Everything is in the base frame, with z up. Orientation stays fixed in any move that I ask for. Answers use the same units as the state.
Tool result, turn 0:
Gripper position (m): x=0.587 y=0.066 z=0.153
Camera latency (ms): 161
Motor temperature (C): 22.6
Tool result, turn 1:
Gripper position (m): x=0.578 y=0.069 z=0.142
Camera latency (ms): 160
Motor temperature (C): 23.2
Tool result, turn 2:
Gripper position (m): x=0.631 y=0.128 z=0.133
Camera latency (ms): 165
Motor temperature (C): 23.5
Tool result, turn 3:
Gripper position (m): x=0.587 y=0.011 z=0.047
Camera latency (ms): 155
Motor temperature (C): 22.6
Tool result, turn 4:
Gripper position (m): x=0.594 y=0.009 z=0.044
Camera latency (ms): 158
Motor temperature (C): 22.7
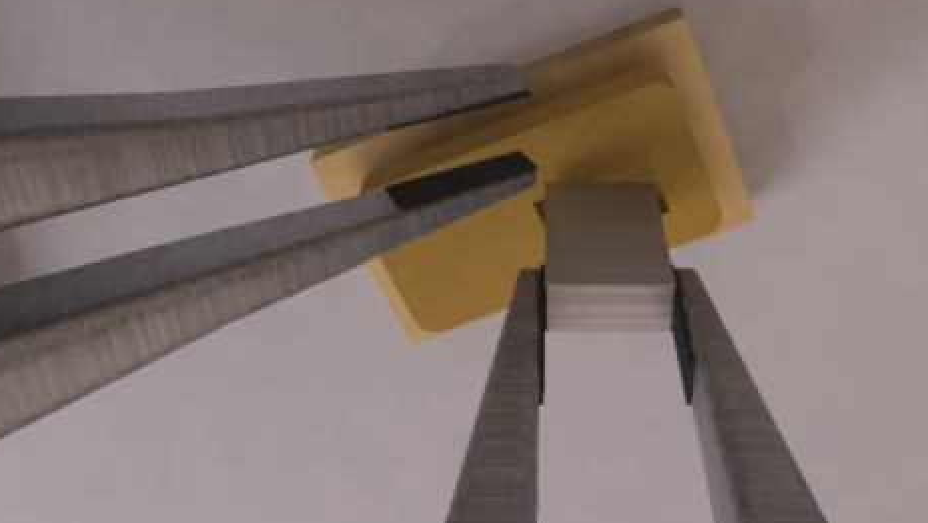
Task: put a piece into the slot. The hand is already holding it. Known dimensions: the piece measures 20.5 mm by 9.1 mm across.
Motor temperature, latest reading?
22.7 C
